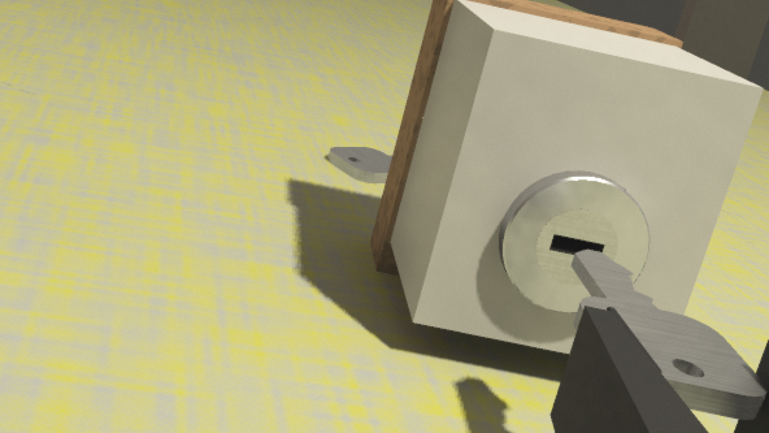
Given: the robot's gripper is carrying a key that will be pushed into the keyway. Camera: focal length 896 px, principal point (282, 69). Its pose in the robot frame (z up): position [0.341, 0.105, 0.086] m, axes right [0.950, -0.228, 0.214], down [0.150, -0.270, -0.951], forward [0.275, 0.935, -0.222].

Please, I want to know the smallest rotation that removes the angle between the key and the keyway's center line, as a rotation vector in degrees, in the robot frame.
[0, 0, 1]

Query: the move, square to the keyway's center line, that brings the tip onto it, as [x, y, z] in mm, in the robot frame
[1.7, -0.4, -2.9]

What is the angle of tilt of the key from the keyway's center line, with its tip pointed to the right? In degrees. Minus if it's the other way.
1

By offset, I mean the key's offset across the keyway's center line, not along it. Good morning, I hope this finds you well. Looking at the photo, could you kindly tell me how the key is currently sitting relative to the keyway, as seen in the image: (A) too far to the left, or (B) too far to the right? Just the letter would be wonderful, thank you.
A

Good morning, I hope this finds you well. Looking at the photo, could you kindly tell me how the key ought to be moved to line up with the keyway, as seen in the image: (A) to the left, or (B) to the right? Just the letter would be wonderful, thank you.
B

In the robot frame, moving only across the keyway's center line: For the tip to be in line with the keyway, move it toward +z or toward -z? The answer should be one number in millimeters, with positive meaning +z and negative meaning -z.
-2.9

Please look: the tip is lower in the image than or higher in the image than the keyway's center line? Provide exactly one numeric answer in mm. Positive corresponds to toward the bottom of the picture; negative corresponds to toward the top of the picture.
-3.2

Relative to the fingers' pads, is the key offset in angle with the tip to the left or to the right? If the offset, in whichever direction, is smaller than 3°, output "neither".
neither
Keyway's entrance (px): (576, 247)
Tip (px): (592, 257)
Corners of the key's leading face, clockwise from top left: (587, 249), (602, 252), (598, 265), (583, 261)
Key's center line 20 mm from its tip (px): (636, 315)
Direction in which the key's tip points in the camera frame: [0.02, -0.23, 0.97]
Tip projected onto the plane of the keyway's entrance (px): (572, 230)
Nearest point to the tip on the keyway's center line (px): (597, 274)
